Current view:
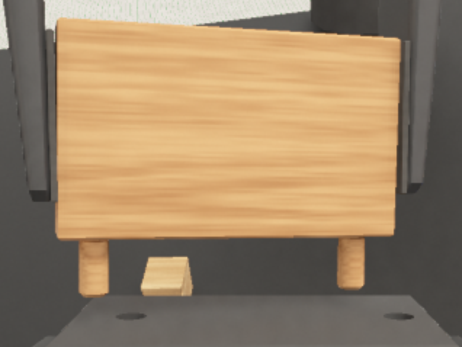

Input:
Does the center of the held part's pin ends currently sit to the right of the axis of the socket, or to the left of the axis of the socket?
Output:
left
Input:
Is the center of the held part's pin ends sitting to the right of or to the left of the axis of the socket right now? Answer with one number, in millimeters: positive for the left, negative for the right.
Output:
6.1
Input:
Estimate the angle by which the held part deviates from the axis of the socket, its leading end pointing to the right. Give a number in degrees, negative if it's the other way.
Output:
-1
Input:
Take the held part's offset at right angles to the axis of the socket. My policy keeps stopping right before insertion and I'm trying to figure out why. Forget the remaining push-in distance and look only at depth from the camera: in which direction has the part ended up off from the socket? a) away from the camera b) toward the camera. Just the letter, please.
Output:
a
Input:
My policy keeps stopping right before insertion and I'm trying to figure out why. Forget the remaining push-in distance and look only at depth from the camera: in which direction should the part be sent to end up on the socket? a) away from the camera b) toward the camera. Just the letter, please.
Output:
b
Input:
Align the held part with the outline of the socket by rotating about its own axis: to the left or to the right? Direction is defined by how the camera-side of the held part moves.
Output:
left
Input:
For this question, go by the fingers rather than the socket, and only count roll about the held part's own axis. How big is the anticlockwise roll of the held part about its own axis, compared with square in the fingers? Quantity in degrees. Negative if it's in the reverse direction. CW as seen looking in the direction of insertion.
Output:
0
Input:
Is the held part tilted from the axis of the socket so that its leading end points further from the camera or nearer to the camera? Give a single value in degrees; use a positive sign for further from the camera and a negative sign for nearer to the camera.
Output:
-1
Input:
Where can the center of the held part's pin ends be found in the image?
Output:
(227, 291)
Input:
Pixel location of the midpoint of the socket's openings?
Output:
(264, 316)
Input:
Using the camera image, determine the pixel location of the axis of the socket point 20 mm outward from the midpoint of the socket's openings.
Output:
(265, 193)
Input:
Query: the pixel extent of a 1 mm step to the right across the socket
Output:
6.1
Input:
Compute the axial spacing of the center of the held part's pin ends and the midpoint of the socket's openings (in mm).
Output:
3.5 mm
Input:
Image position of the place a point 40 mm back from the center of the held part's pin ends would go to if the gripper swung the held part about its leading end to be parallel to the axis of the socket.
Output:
(226, 45)
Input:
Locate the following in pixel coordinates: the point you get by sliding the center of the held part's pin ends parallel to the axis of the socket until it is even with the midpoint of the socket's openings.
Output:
(227, 312)
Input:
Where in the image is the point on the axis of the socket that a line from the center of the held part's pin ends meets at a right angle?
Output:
(264, 295)
